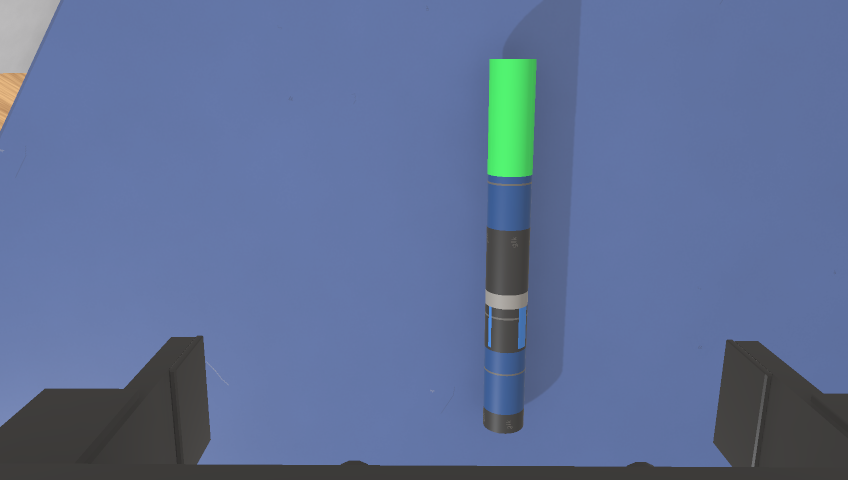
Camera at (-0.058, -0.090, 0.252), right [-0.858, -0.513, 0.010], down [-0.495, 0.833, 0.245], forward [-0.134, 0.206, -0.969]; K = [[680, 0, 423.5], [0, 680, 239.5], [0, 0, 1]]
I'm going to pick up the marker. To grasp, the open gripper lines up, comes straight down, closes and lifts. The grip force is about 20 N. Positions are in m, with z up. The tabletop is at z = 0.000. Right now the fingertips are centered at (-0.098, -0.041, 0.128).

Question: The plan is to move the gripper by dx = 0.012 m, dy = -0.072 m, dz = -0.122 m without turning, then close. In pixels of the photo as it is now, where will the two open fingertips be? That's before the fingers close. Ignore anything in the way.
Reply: (374, 50) and (665, 54)

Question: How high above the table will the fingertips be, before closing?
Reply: 0.006 m

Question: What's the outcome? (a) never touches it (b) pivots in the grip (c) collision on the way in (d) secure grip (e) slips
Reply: d
